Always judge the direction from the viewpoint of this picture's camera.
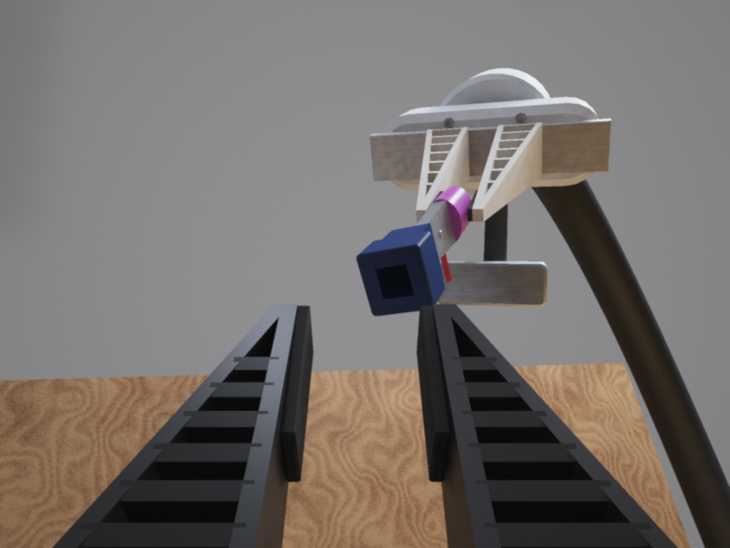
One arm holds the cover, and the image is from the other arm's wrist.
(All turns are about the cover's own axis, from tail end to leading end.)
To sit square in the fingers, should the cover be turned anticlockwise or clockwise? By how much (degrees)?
11° clockwise
